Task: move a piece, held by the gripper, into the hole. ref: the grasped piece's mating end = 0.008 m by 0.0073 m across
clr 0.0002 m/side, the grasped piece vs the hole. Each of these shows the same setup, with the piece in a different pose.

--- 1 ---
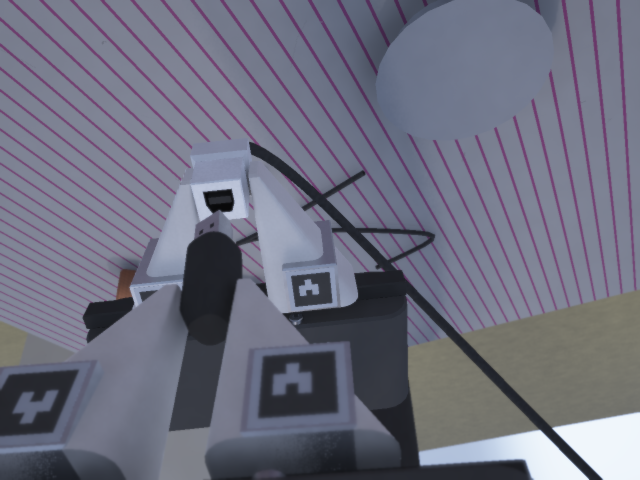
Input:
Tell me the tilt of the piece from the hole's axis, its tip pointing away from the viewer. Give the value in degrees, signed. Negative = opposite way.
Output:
1.2
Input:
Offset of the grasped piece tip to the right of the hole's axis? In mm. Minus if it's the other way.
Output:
0
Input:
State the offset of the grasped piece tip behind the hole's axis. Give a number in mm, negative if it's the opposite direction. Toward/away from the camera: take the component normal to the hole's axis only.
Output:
0
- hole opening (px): (219, 201)
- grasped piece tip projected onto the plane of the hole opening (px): (219, 201)

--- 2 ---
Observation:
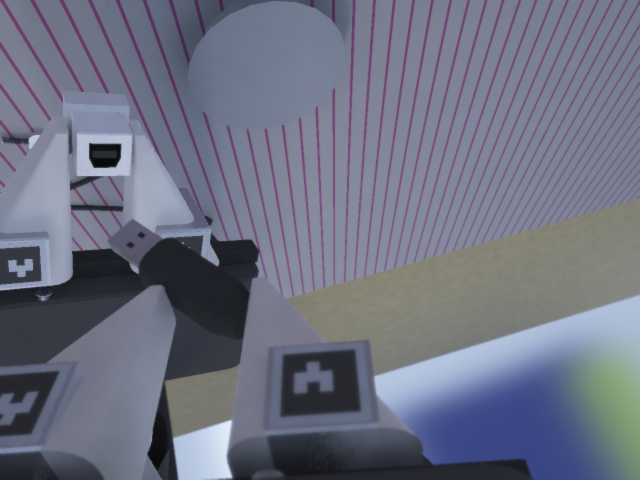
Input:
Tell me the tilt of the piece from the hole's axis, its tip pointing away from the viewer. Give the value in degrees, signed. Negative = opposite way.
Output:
-7.2
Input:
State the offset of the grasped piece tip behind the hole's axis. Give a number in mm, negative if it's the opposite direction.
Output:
5
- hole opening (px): (105, 155)
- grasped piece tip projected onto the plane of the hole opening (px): (105, 173)

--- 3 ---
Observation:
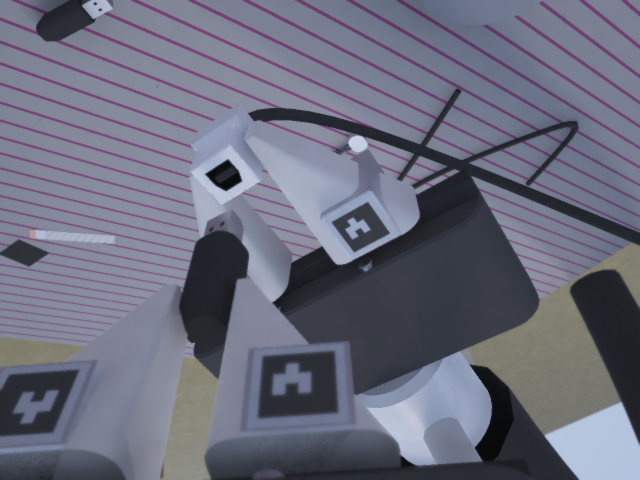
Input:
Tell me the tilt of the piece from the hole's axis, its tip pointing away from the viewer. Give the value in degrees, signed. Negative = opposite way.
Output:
0.5
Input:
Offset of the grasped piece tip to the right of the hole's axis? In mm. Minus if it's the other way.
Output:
3
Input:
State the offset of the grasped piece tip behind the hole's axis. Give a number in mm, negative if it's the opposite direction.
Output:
8
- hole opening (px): (225, 176)
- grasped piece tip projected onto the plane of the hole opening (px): (231, 204)

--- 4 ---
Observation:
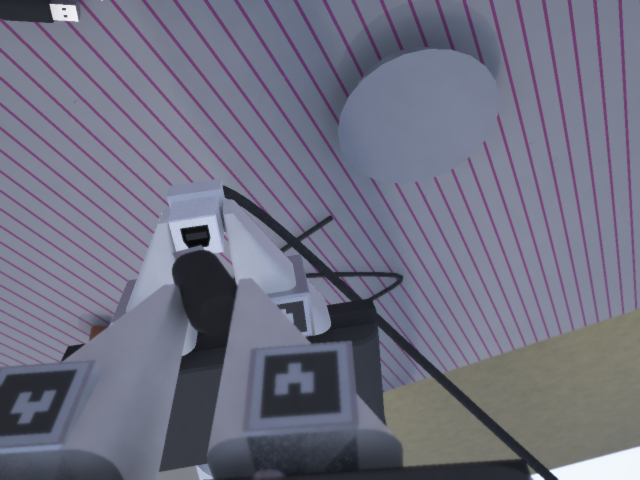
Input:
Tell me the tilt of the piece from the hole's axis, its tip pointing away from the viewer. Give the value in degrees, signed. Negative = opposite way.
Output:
16.8
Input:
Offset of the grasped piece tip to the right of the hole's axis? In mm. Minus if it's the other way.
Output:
-1
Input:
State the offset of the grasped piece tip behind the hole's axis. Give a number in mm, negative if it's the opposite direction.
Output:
-2
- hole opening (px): (196, 237)
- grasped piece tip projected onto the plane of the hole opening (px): (193, 229)

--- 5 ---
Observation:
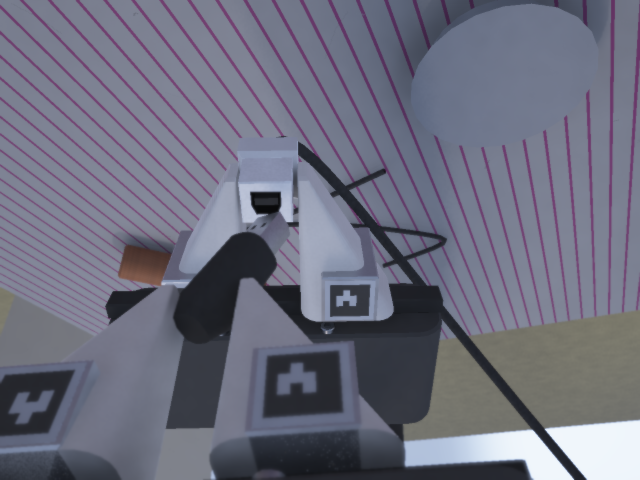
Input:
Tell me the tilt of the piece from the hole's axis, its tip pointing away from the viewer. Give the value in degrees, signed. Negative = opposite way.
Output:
-4.7
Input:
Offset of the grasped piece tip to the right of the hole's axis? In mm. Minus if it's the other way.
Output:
3
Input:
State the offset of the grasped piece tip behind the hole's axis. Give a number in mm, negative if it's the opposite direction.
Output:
1
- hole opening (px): (266, 203)
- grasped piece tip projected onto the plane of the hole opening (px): (277, 207)
